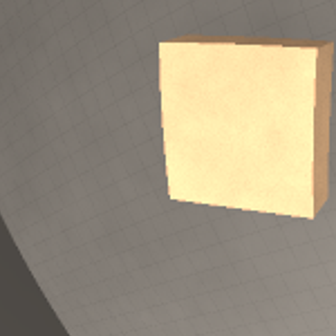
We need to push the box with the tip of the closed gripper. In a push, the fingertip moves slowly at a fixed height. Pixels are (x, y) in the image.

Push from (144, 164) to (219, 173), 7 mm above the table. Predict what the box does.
It slides, and turns counterclockwise by about 25° (seen from above).
